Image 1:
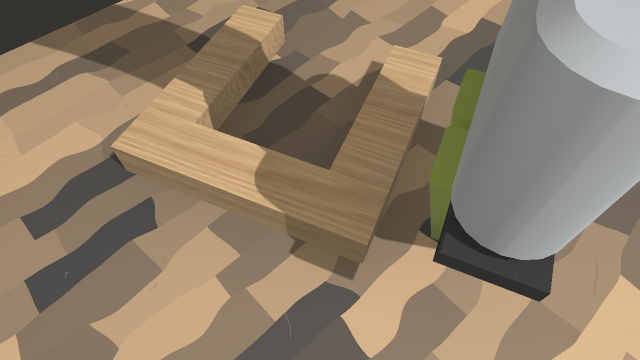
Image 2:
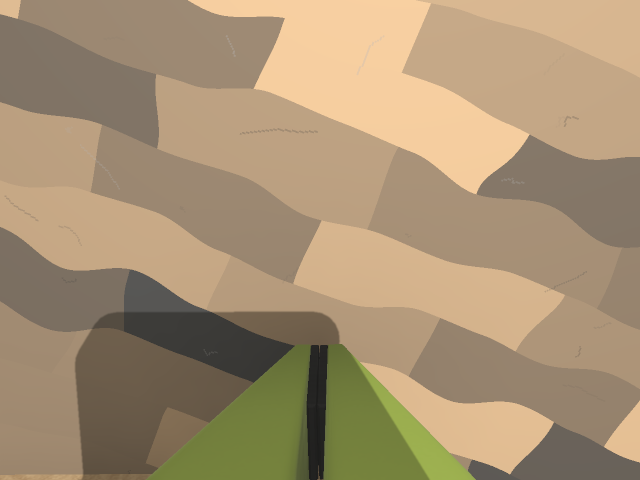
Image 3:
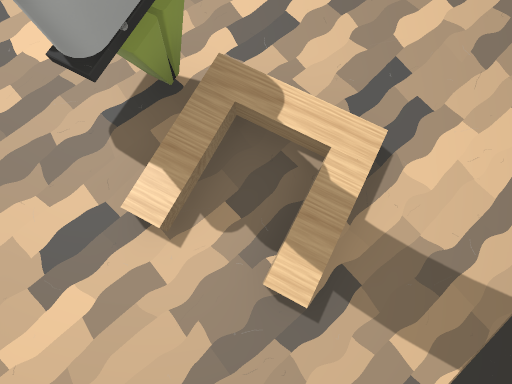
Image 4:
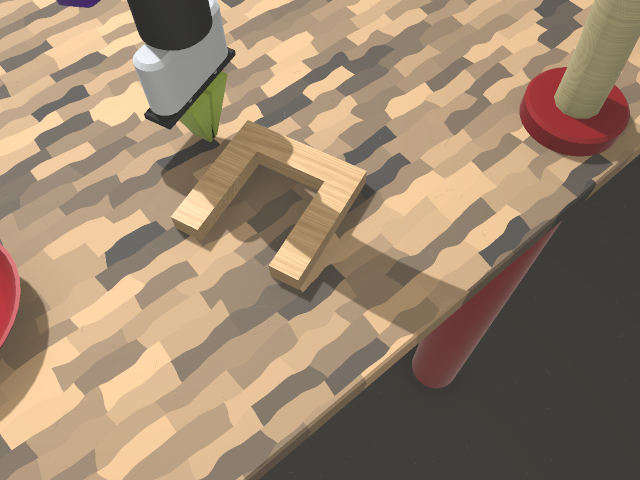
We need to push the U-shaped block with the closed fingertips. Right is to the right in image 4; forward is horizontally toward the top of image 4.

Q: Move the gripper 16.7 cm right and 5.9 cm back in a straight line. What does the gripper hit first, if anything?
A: The U-shaped block
